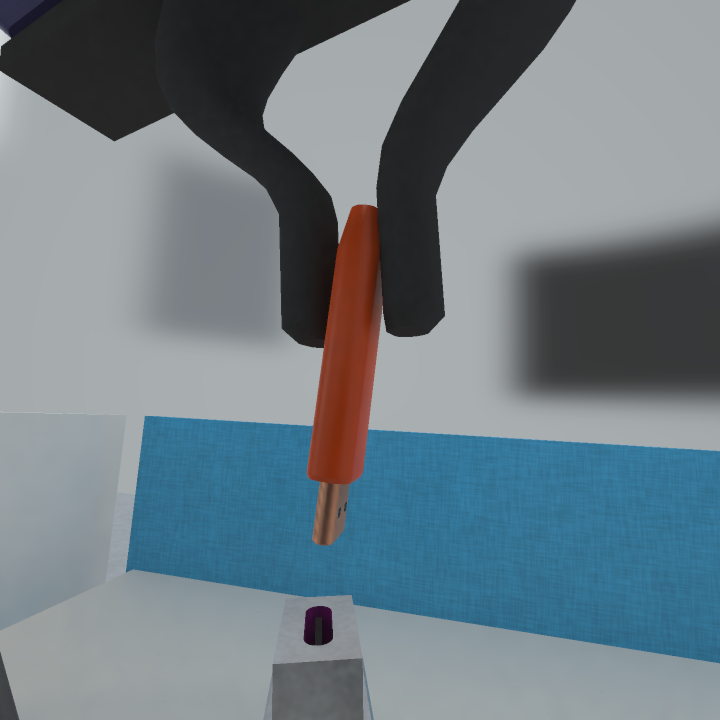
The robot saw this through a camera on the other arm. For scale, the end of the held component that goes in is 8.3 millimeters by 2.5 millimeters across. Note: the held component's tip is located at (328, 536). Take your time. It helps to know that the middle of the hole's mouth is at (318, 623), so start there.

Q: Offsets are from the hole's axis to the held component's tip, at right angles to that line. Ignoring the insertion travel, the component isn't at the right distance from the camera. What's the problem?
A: It's too far from the camera.

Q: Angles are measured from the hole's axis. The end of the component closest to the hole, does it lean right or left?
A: It leans left.

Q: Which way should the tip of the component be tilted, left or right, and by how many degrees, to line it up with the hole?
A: Right, 8 degrees

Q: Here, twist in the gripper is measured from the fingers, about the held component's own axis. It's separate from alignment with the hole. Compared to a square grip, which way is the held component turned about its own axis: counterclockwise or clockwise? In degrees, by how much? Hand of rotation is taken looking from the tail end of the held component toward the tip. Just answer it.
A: Counterclockwise, 16 degrees

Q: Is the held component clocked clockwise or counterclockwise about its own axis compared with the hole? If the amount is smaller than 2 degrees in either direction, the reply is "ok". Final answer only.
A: Clockwise

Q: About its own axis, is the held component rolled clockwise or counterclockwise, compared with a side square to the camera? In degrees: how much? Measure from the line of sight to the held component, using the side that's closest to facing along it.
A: Clockwise, 11 degrees

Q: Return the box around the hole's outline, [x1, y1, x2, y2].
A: [303, 605, 333, 645]

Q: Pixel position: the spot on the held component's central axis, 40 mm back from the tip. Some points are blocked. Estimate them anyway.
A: (368, 224)

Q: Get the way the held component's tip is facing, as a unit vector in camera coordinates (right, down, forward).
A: [-0.12, 0.98, -0.14]

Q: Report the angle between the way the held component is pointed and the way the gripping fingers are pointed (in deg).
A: 10 degrees

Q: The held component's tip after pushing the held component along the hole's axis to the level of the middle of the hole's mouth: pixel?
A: (328, 612)

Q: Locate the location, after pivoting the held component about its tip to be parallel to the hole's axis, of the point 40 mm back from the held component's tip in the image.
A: (328, 221)

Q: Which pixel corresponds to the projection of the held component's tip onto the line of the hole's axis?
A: (318, 543)
